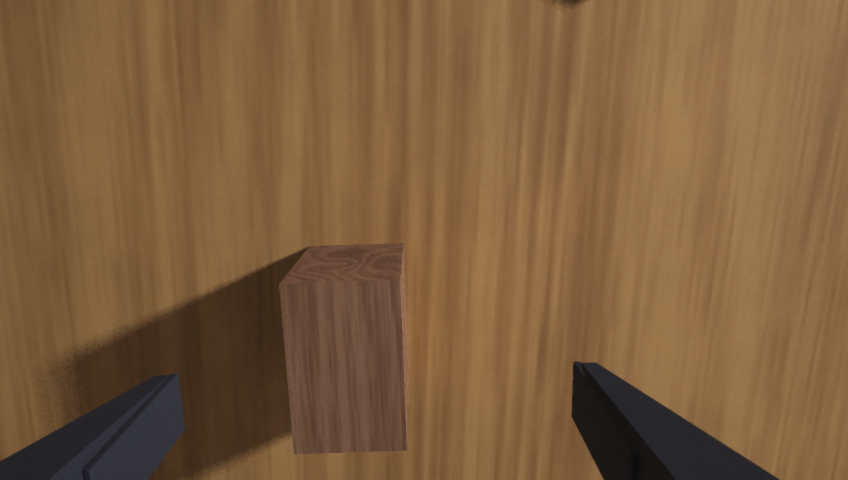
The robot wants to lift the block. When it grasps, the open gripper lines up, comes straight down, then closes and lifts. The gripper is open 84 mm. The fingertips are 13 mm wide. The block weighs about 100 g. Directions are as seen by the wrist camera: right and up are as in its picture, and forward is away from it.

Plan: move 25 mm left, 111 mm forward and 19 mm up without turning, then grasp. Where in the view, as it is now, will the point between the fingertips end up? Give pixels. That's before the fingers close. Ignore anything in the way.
[339, 275]

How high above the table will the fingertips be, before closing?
26 mm

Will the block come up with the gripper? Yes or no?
Yes

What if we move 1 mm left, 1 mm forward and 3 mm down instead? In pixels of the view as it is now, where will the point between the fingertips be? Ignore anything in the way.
[374, 404]

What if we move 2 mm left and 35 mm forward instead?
[381, 358]

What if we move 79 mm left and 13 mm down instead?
[13, 456]
